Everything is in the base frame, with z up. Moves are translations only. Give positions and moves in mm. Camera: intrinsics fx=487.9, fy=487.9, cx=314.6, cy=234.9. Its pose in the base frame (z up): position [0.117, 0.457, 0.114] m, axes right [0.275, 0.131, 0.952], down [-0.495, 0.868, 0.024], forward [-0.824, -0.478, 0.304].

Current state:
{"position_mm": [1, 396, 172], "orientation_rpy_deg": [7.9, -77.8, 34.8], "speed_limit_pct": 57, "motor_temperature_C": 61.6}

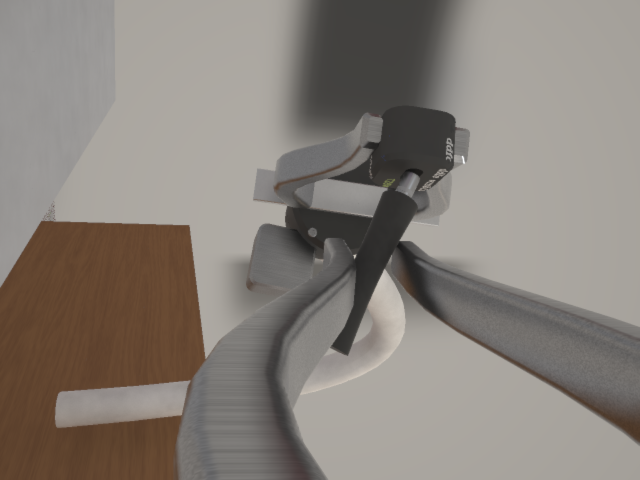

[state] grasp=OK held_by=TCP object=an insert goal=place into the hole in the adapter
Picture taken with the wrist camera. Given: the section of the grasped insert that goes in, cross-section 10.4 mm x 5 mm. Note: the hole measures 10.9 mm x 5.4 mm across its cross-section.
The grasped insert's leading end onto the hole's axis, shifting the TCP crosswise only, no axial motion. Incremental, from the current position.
[-4, -1, 2]
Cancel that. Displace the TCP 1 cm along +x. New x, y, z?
[11, 396, 172]
